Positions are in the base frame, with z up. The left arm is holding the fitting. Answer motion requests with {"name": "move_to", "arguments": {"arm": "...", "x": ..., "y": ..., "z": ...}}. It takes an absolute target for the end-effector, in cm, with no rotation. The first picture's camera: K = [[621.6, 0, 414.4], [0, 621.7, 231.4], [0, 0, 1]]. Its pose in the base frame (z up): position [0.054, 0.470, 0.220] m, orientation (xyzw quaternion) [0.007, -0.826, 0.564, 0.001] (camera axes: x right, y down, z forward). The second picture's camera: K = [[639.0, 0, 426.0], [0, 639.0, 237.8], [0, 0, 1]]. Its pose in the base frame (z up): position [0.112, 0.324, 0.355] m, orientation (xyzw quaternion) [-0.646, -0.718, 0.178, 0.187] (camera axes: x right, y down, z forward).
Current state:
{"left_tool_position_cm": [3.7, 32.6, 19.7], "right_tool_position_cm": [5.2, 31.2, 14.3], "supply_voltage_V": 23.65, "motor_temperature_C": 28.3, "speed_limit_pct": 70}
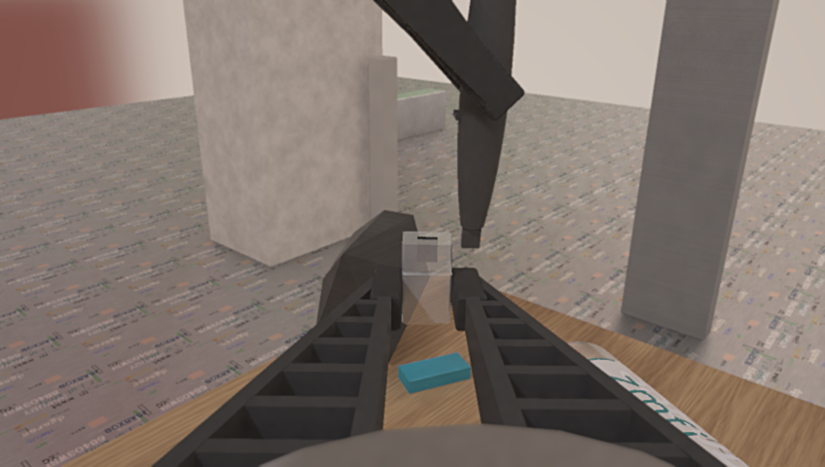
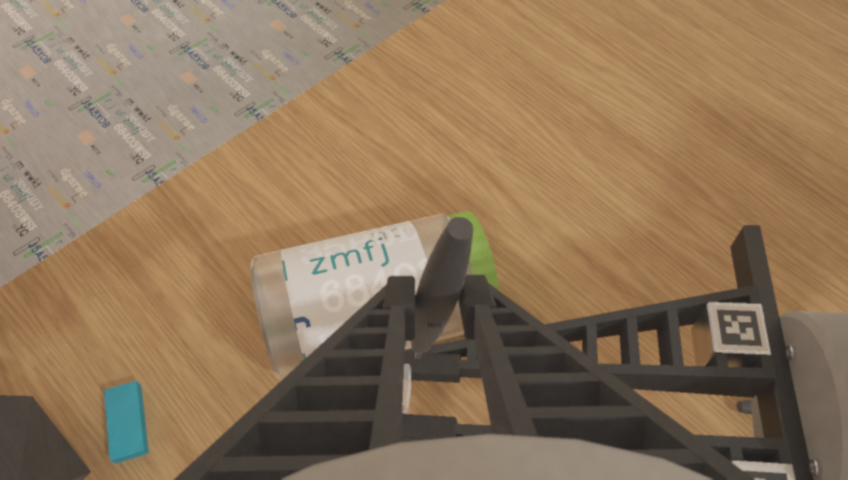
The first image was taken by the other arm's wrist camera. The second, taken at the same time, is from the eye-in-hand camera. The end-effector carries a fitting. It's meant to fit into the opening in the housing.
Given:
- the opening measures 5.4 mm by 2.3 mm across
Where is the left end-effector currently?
[3.7, 32.6, 19.7]
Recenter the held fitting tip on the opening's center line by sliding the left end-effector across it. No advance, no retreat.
{"name": "move_to", "arguments": {"arm": "left", "x": 4.8, "y": 31.9, "z": 19.7}}
